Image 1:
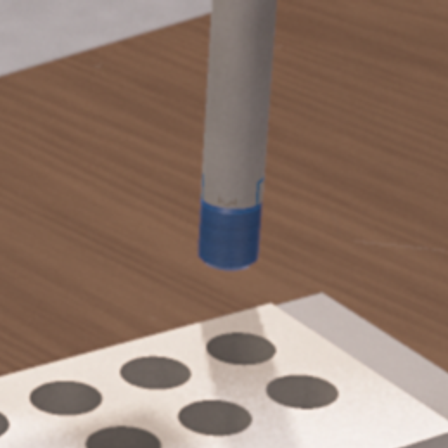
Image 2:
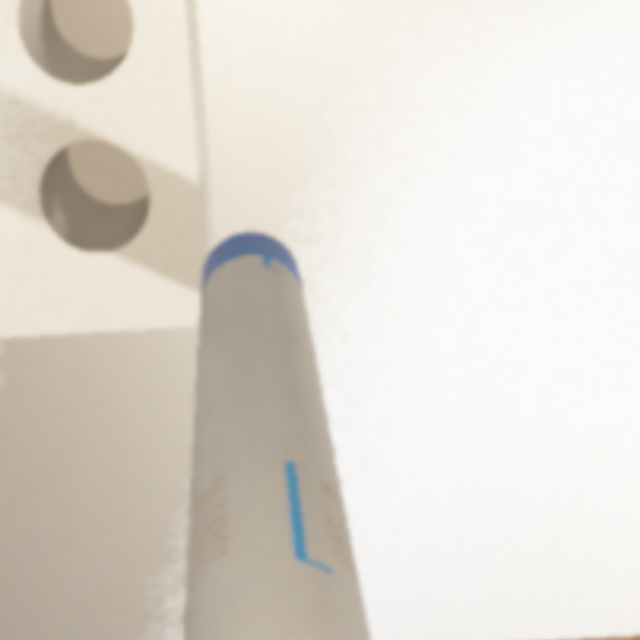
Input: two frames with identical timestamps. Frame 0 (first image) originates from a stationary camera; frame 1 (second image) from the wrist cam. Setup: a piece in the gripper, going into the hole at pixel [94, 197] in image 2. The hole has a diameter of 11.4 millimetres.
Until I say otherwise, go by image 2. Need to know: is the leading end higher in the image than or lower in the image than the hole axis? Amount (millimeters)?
6.9 mm lower
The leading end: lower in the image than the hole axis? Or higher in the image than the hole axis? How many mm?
6.9 mm lower
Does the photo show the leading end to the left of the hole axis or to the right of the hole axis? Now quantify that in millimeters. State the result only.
15.8 mm right
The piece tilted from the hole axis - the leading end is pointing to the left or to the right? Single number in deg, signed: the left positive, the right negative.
1
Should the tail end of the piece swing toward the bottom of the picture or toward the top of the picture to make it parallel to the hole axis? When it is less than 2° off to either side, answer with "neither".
neither
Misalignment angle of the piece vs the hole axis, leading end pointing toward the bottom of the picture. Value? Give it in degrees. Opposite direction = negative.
-1
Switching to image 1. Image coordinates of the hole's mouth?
(241, 348)
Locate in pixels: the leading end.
(227, 260)
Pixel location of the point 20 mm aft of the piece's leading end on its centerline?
(235, 146)
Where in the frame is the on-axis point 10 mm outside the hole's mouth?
(244, 292)
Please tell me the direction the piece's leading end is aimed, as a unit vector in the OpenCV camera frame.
[-0.03, 0.88, 0.47]
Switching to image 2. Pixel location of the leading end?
(251, 280)
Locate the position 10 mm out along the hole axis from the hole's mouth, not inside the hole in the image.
(85, 215)
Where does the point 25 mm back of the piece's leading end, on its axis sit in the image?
(256, 349)
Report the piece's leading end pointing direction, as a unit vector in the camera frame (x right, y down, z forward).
[-0.05, -0.46, 0.89]
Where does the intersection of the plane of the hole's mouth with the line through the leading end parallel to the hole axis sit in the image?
(250, 264)
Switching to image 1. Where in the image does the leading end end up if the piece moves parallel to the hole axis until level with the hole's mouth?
(225, 300)
